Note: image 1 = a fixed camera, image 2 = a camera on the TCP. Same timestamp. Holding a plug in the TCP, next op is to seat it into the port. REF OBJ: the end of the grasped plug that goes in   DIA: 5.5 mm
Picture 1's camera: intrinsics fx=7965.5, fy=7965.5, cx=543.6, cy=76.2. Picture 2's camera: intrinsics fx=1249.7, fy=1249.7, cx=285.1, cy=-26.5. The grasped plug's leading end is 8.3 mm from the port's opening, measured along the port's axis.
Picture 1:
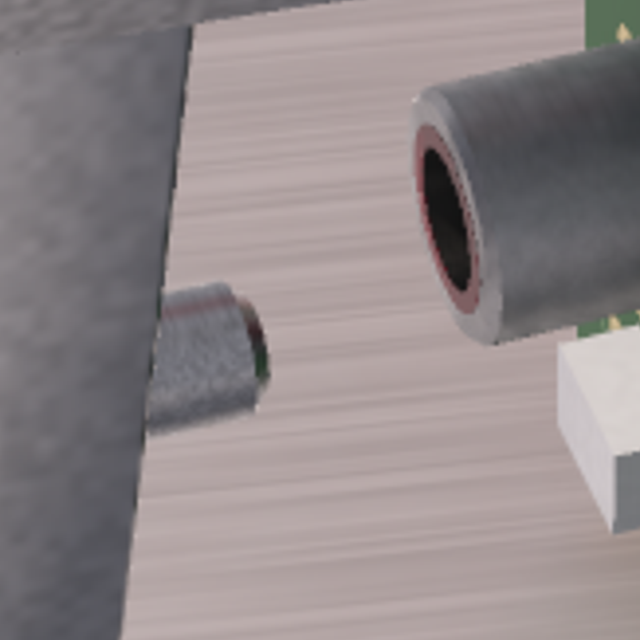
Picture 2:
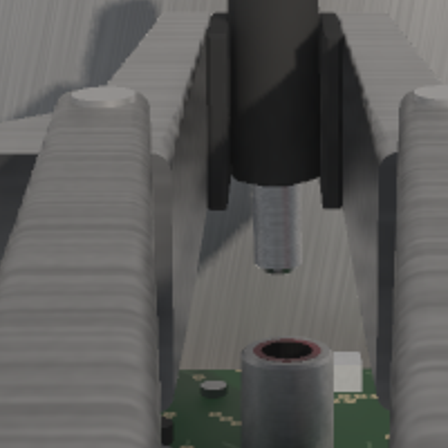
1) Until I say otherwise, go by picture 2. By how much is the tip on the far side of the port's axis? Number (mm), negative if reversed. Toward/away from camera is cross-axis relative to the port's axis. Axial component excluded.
3.3

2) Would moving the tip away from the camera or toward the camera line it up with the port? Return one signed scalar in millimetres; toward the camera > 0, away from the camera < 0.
3.3

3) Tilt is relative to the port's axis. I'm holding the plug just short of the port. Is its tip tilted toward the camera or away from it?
Away from the camera.

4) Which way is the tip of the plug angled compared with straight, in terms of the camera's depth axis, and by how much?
Away from the camera, 2.1°

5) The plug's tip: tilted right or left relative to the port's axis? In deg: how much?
1.0° right

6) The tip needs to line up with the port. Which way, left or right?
right

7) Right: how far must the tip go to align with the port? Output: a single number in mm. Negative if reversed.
1.0
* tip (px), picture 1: (253, 344)
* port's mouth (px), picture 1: (447, 219)
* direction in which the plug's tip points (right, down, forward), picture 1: [0.93, -0.20, 0.29]
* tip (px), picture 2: (278, 268)
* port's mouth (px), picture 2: (287, 350)
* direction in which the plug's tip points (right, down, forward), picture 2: [0.02, 1.00, 0.08]
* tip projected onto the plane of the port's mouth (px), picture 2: (278, 340)
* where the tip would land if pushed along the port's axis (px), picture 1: (454, 296)
